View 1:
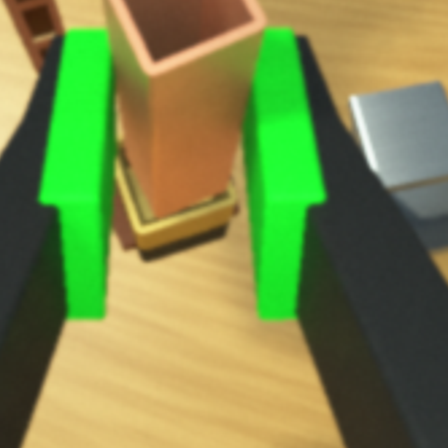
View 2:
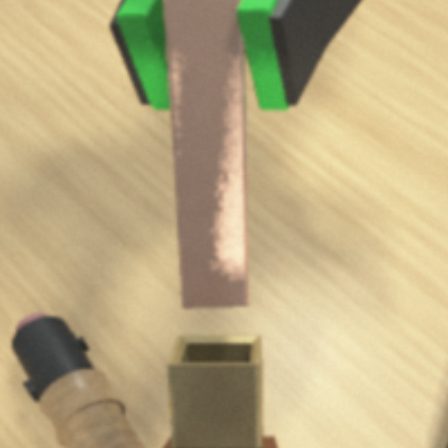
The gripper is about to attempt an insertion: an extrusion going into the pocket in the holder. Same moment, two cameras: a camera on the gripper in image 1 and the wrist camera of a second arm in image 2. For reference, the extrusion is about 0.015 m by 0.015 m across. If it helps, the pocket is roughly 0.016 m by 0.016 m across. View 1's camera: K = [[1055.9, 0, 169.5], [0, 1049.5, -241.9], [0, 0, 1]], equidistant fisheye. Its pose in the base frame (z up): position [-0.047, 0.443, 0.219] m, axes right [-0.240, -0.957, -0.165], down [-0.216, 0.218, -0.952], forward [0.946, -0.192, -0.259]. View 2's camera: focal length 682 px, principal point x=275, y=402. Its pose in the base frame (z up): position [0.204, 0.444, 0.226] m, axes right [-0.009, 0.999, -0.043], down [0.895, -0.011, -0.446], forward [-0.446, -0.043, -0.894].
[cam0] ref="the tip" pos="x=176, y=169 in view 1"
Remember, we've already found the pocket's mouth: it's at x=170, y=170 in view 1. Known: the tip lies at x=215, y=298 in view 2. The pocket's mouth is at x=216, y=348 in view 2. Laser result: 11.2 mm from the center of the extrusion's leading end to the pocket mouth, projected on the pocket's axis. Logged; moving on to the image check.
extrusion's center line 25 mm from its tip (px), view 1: x=177, y=134
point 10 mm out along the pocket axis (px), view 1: x=171, y=158
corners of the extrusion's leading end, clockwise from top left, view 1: x=123, y=150, x=196, y=120, x=230, y=188, x=156, y=220
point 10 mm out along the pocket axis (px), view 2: x=215, y=307
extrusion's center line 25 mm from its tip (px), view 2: x=210, y=186
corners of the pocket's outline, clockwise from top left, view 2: x=186, y=337, x=252, y=337, x=249, y=360, x=178, y=360
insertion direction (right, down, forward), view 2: [0.00, 0.91, 0.40]
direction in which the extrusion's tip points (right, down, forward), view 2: [0.00, 0.91, 0.40]
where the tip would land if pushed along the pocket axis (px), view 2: x=216, y=344
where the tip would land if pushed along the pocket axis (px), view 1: x=176, y=182

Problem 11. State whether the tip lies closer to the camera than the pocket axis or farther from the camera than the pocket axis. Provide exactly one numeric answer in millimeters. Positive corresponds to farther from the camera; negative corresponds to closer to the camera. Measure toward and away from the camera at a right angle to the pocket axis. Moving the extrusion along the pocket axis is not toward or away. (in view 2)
3

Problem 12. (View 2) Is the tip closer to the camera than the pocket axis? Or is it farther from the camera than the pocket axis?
farther

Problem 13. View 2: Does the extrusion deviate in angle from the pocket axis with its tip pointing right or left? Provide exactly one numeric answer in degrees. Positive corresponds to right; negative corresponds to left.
0

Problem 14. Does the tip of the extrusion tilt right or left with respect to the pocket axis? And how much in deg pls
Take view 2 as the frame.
0°

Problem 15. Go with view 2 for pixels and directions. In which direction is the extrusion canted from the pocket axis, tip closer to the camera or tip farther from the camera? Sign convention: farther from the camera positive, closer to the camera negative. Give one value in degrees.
0

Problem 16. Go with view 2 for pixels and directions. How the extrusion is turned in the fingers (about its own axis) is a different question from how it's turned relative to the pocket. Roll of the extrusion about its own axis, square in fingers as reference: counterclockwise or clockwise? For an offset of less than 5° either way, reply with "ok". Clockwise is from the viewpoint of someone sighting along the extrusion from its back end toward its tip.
counterclockwise

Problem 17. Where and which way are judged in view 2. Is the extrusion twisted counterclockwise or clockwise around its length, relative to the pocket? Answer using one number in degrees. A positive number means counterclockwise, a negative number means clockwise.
6
